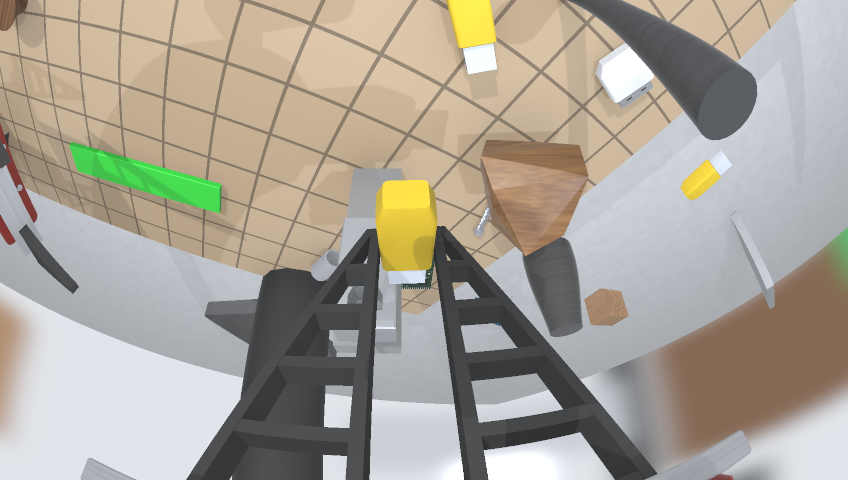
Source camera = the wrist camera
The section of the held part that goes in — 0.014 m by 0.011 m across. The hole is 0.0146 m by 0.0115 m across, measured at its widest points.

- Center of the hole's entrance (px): (365, 297)
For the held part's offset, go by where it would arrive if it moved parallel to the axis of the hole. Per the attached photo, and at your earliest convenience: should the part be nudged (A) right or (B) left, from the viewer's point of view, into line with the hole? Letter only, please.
B
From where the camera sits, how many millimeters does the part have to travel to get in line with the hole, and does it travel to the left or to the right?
17.9 mm, to the left
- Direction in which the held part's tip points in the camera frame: [-0.02, 0.52, 0.85]
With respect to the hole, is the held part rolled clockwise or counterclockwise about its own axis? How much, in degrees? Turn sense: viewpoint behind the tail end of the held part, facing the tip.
1.4° counterclockwise
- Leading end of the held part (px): (406, 271)
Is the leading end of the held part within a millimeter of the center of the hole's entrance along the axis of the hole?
No
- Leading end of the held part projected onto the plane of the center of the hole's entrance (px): (406, 281)
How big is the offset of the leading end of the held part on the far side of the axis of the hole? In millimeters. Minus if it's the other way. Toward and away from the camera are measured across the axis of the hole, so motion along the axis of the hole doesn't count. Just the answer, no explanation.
6.1
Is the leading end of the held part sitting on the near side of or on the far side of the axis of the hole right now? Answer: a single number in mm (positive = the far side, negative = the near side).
6.1
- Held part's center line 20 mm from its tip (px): (406, 246)
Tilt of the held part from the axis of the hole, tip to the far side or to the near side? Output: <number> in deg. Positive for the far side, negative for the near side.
4.9
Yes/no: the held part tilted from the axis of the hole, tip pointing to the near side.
No
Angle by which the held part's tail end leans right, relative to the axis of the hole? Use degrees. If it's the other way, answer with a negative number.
-1.5
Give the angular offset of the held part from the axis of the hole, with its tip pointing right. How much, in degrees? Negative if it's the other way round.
1.5
